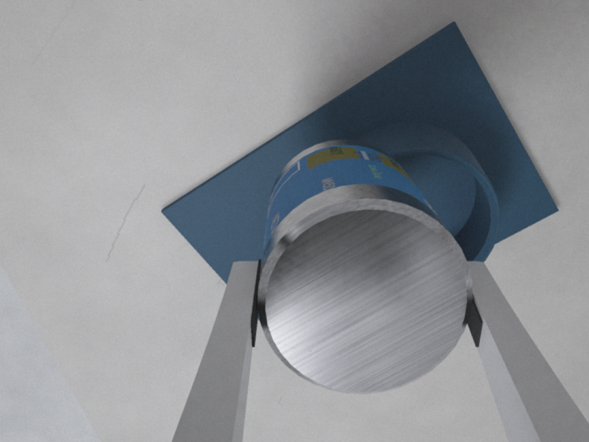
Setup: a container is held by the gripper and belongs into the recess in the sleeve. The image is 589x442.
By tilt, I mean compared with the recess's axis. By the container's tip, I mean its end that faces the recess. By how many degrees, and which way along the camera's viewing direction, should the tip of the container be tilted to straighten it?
10° toward the camera
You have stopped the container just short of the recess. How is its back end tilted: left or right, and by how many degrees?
Right, 4°
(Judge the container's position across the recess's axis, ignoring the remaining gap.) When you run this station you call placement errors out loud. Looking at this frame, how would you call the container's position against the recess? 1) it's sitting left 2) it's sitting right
1
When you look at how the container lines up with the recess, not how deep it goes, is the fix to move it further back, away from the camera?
Yes
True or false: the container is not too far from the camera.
True
